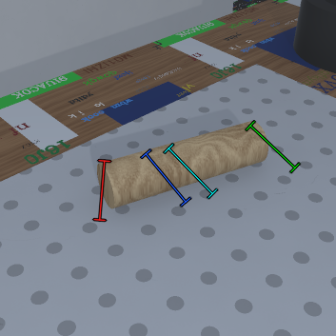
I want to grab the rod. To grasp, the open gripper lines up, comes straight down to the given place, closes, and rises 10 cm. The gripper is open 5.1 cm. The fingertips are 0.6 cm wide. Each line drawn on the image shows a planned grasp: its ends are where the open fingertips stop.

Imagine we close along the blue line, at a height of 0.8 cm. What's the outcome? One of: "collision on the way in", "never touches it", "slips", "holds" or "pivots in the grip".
holds
